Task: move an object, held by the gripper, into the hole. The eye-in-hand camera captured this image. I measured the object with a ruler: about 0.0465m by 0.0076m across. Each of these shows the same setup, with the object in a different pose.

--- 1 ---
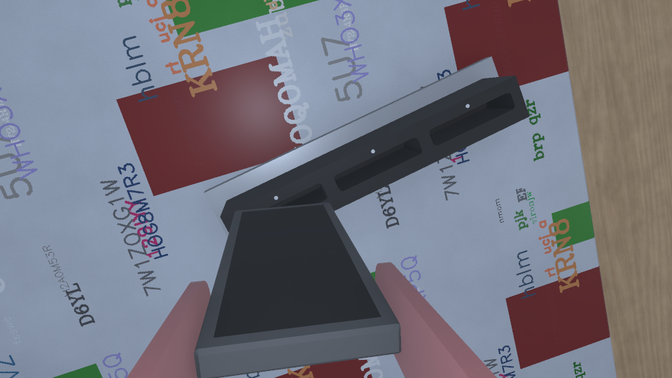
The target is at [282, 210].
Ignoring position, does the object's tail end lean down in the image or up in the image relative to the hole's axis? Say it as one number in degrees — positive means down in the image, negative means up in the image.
0
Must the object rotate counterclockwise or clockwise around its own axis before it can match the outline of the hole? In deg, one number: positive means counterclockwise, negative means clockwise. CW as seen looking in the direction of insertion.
21
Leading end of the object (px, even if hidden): [283, 213]
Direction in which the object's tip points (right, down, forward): [-0.14, -0.19, 0.97]

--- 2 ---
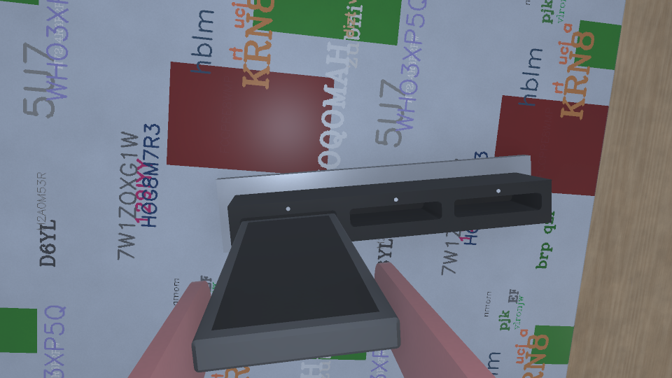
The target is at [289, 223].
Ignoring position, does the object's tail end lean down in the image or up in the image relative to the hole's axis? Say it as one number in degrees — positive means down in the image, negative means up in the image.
0
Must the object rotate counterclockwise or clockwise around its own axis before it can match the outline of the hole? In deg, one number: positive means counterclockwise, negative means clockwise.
0
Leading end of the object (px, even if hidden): [289, 224]
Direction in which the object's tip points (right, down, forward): [-0.12, -0.13, 0.98]

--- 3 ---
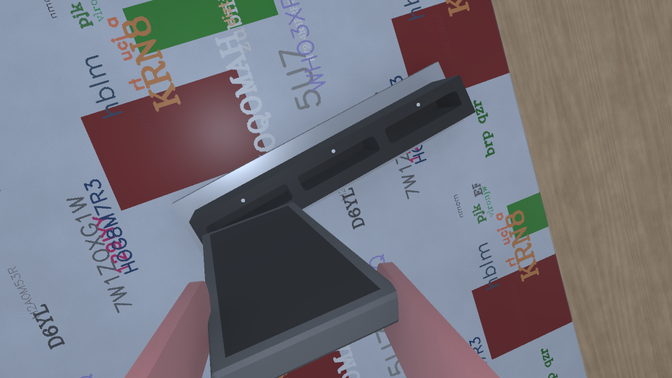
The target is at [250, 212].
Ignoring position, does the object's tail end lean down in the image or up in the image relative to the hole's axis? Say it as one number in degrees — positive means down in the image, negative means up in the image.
1
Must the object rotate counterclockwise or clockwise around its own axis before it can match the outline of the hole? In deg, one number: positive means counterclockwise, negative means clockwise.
10
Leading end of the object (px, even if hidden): [251, 224]
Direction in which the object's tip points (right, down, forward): [-0.29, -0.13, 0.95]

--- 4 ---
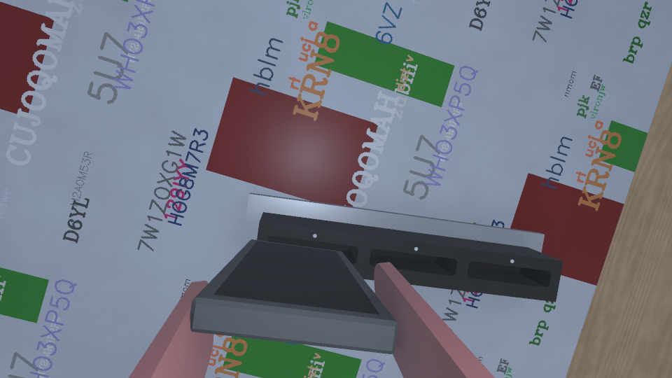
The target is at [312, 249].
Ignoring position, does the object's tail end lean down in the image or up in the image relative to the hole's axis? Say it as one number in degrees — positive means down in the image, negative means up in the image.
-5
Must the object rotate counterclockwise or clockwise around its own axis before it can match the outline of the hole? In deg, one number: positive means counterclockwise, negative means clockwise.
0
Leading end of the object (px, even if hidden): [295, 252]
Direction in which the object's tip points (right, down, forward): [-0.09, 0.02, 1.00]

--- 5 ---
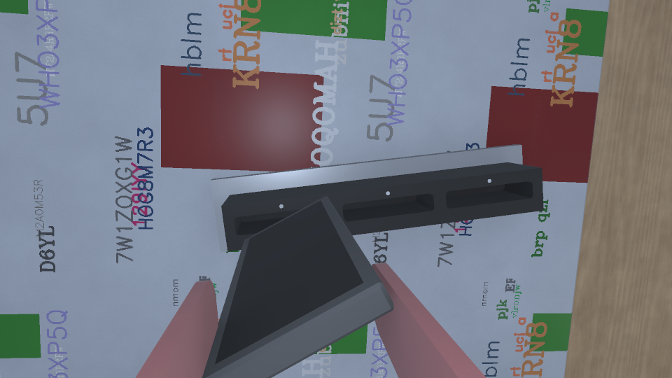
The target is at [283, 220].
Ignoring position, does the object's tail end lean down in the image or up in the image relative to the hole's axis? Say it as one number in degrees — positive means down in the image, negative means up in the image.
0
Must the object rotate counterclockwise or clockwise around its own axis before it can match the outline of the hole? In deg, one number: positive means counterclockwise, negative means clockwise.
-22
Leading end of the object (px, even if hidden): [288, 223]
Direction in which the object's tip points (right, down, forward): [-0.12, -0.13, 0.98]

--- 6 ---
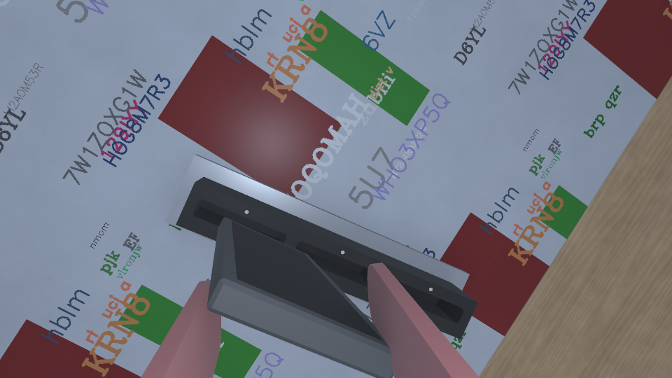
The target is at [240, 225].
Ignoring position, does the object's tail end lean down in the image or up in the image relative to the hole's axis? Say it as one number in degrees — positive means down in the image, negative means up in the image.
-3
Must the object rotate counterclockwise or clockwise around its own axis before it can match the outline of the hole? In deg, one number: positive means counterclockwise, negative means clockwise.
2
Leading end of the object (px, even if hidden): [264, 243]
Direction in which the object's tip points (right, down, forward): [-0.23, -0.04, 0.97]

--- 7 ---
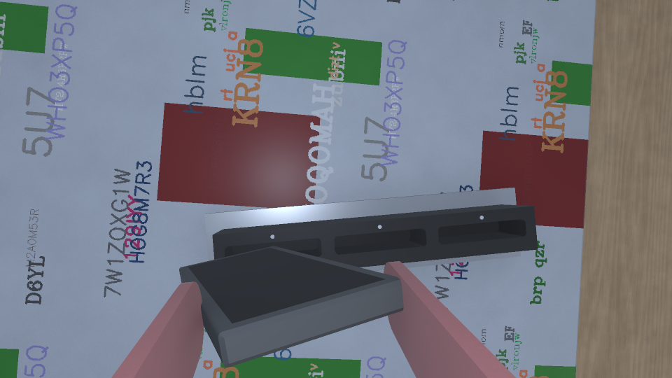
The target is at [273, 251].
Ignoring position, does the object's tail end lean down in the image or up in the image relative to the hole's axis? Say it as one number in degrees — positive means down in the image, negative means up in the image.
-2
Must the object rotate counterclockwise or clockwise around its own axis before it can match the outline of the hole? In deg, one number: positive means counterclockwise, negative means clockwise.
-6
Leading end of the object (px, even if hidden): [230, 263]
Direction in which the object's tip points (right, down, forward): [-0.38, 0.06, 0.92]

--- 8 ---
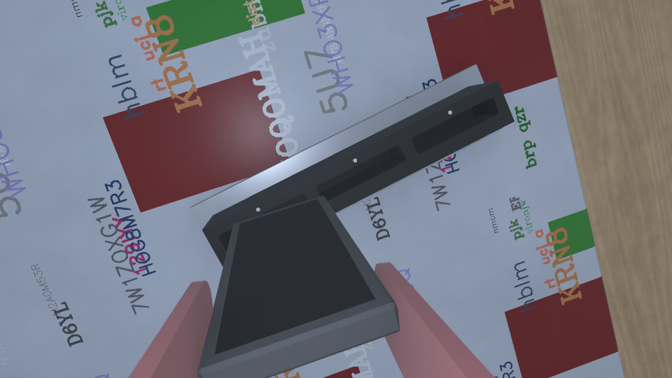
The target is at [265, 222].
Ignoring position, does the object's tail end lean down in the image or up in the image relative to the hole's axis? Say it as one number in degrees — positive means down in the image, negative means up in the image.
2
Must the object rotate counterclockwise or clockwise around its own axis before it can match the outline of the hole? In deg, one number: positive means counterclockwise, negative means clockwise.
10
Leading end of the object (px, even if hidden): [280, 216]
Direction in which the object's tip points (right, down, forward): [-0.16, -0.18, 0.97]
